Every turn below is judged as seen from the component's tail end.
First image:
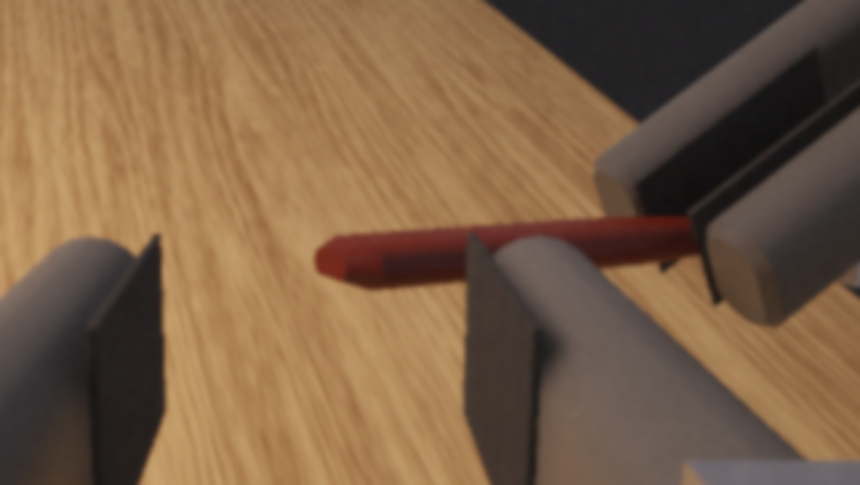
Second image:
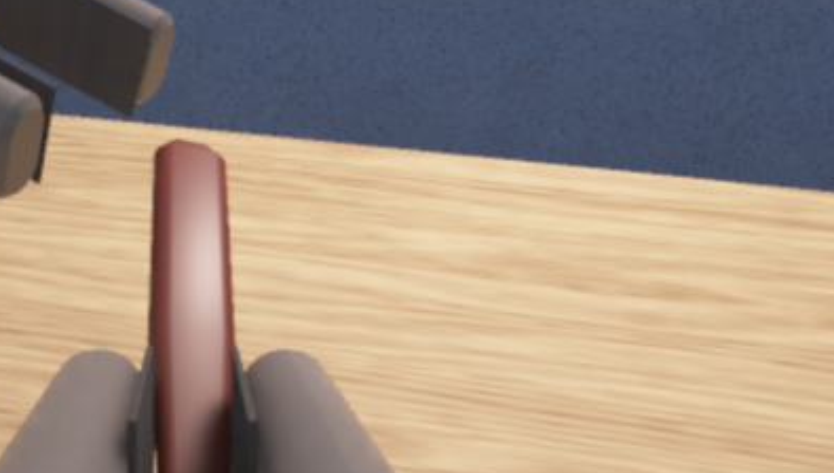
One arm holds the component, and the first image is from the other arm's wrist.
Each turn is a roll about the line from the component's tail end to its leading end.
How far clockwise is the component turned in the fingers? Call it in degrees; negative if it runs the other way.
+15.2
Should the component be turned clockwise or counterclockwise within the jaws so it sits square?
counterclockwise
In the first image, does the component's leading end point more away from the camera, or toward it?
toward
